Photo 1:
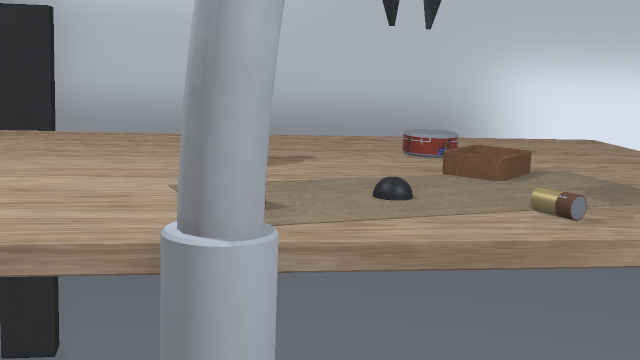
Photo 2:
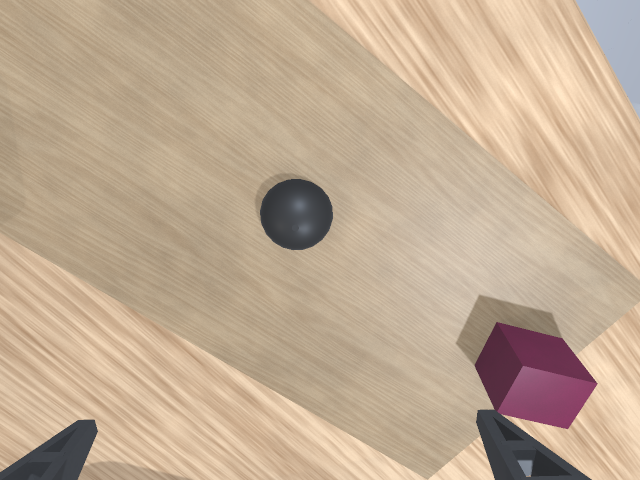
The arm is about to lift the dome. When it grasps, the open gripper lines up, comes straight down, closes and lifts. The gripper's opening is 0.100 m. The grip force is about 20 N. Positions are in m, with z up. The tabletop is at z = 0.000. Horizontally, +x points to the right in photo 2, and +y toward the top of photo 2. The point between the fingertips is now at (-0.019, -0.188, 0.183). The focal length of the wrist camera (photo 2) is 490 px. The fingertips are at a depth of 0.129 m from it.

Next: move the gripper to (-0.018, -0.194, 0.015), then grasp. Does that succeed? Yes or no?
No
